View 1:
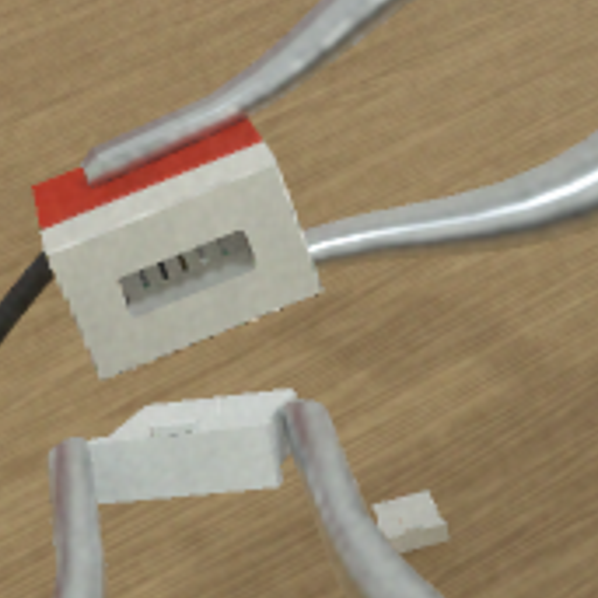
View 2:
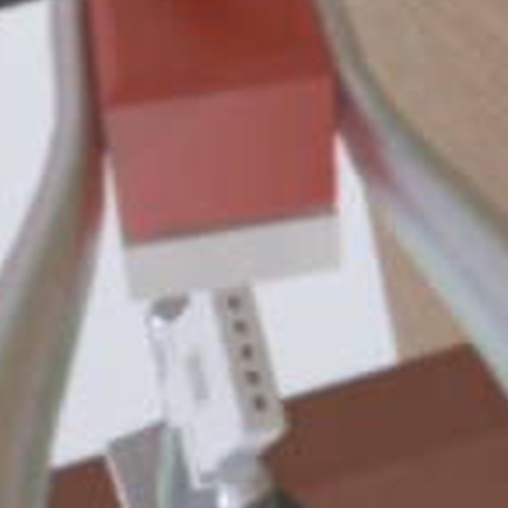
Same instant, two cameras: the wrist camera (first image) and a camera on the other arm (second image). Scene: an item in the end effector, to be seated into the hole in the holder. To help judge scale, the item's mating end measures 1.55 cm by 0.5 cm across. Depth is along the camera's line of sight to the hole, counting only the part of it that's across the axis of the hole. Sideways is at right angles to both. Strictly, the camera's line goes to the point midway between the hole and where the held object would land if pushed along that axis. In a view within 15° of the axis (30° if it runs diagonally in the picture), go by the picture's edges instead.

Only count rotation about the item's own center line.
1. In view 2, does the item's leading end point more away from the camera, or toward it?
Toward
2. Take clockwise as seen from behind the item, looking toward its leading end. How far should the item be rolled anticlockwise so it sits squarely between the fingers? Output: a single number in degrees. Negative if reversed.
-1
